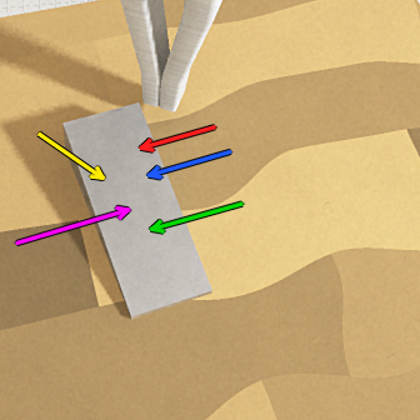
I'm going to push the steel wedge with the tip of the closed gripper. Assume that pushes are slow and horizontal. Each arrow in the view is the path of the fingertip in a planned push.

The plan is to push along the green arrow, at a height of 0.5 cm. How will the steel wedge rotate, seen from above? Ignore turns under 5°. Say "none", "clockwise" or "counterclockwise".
clockwise
